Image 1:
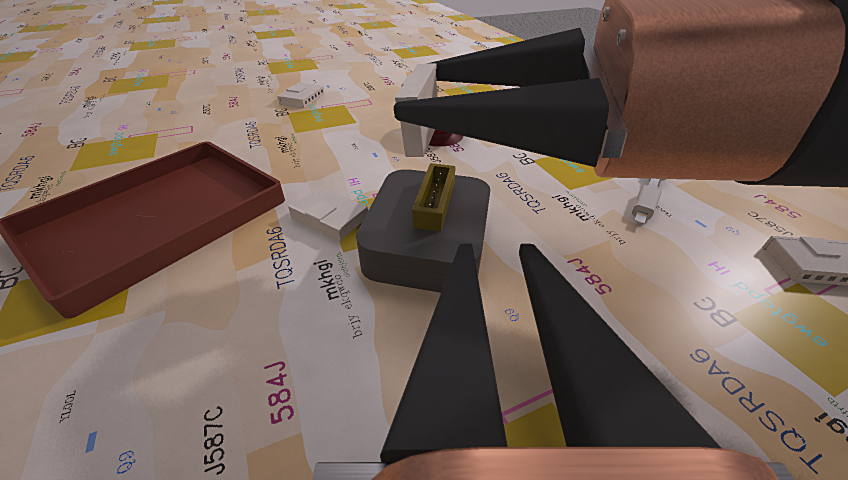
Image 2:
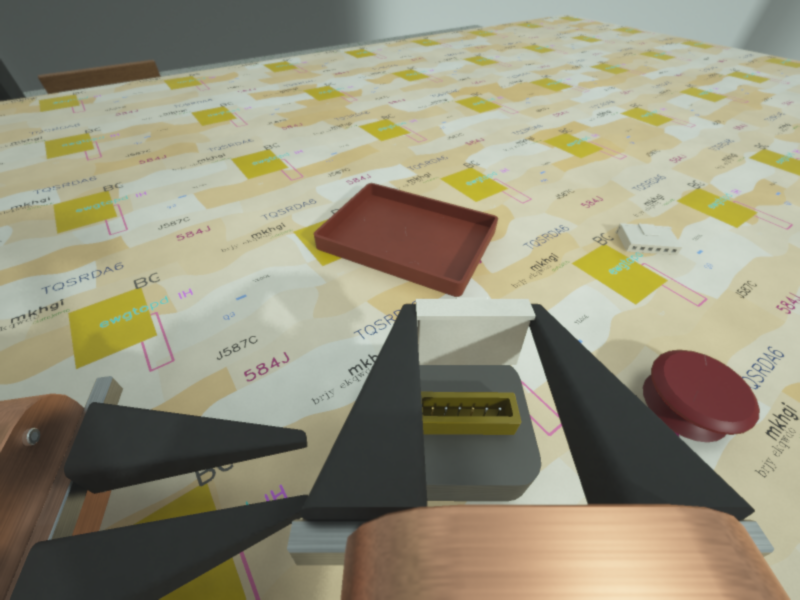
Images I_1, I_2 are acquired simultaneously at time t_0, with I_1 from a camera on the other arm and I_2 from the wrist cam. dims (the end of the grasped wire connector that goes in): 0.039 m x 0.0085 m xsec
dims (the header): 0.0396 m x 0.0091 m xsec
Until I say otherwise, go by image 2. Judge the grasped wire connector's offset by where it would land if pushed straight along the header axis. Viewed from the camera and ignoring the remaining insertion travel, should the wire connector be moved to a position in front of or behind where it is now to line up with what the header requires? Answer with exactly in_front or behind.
in_front
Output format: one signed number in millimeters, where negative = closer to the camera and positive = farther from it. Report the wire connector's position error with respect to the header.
4.3
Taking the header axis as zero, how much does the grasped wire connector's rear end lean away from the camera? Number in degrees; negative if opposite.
+6
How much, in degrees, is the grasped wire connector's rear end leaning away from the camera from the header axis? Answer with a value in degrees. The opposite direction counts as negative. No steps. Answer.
+6
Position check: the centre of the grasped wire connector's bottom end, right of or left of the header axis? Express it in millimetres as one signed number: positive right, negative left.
-5.8
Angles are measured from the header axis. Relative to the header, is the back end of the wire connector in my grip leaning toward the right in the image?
No
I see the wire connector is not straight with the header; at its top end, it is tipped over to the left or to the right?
It is tipped to the left.
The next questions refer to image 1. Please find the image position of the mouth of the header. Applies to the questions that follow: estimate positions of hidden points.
(435, 185)
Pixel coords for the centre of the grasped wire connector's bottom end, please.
(423, 136)
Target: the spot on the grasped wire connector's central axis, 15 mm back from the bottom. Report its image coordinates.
(420, 105)
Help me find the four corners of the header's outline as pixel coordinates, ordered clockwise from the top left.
(434, 165), (449, 167), (437, 208), (419, 206)
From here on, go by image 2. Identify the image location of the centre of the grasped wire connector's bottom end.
(465, 357)
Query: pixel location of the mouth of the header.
(466, 406)
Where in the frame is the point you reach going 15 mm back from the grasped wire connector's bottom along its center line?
(470, 330)
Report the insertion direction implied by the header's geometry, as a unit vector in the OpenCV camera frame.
[-0.01, 0.69, 0.72]
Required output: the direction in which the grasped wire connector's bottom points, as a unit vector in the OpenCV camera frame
[0.00, 0.77, 0.64]
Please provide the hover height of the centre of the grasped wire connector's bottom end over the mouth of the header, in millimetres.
29.2
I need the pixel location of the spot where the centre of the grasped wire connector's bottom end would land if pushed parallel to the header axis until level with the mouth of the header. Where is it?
(456, 394)
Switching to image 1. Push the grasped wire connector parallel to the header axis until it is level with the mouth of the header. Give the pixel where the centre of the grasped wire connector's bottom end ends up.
(422, 188)
